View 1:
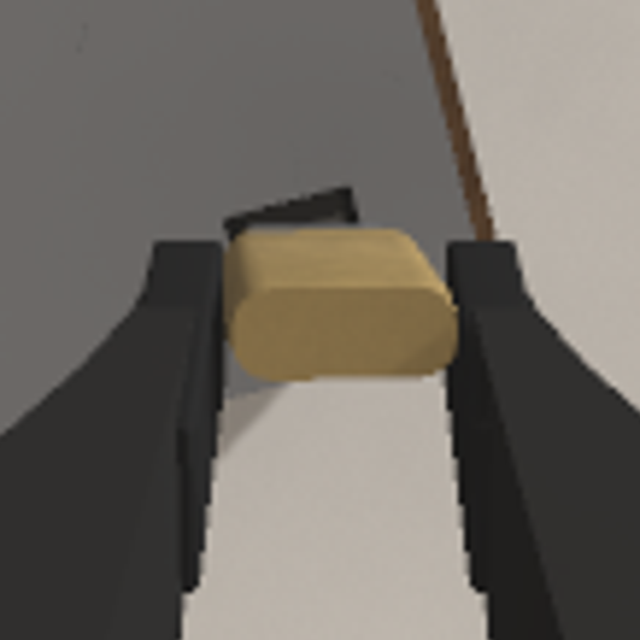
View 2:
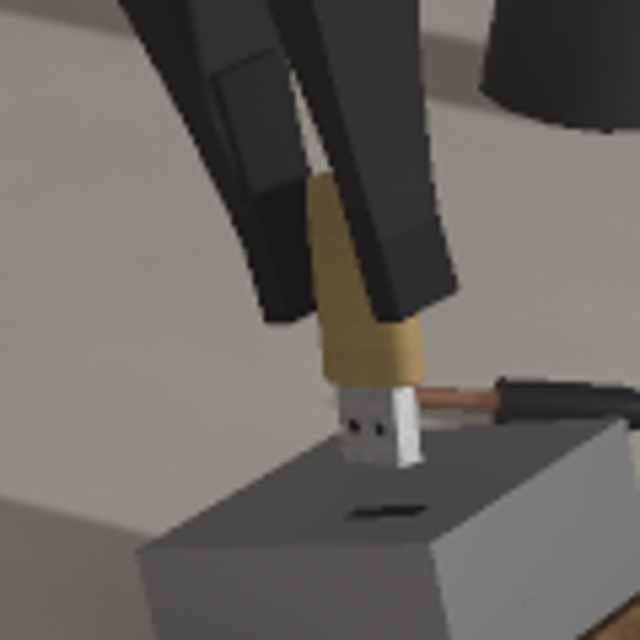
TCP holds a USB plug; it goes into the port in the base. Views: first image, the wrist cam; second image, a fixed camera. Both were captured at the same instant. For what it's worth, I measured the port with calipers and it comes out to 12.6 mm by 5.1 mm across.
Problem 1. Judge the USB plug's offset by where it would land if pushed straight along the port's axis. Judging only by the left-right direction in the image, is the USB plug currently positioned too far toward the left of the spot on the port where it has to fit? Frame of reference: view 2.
No
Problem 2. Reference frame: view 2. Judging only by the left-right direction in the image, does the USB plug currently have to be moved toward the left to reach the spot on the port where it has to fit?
Yes
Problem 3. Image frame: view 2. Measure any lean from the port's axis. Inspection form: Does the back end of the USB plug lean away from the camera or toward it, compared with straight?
The back end leans 2° away from the camera.
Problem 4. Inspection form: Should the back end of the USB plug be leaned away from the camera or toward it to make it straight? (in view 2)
The back end should be leaned 2° toward the camera.
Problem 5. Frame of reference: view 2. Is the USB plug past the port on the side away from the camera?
No
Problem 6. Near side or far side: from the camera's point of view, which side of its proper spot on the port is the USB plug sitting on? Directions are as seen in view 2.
Near side
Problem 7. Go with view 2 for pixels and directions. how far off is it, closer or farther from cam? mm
closer, 2 mm
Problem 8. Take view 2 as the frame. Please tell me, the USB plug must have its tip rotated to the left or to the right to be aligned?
To the right.
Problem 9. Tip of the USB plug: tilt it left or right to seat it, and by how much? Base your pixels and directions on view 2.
Right by 6°
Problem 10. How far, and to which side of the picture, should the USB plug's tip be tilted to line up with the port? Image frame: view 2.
6° to the right
